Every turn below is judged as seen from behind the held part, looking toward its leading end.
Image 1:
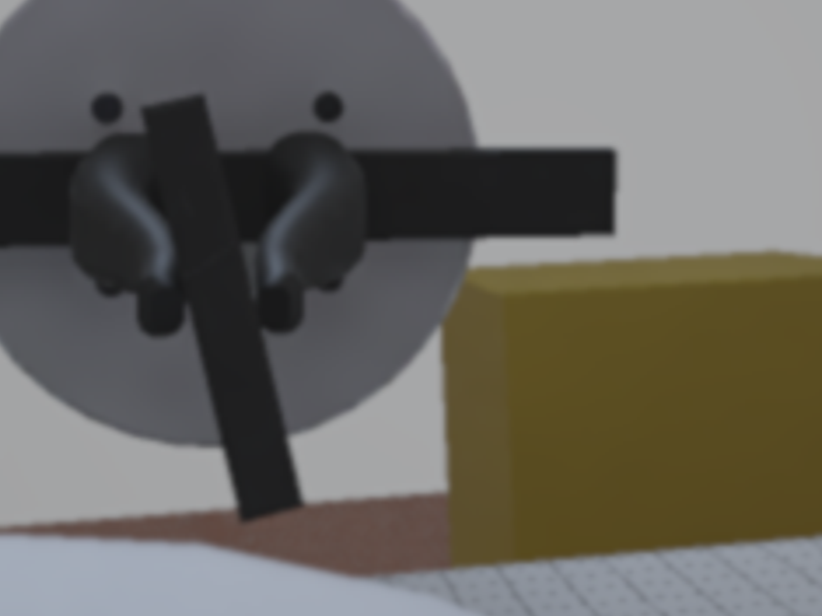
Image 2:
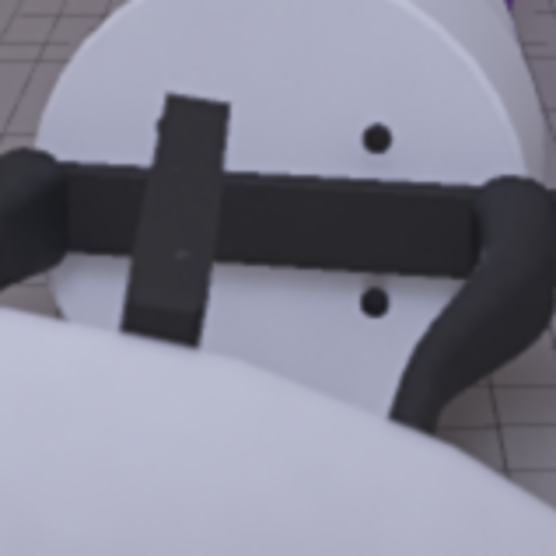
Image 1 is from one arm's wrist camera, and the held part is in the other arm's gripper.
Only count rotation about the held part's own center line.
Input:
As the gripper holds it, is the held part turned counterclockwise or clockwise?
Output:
clockwise

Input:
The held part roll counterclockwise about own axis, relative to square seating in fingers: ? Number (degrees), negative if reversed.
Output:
-13
